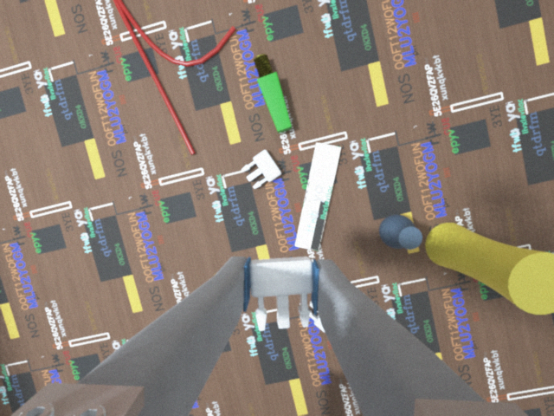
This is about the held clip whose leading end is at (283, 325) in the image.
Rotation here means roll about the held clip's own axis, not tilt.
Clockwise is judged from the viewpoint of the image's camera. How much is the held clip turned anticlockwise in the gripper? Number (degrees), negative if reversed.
6.3
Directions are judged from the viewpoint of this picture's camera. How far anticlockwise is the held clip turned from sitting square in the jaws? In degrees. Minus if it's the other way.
6.3
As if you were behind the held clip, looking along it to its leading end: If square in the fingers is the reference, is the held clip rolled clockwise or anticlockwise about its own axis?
Anticlockwise
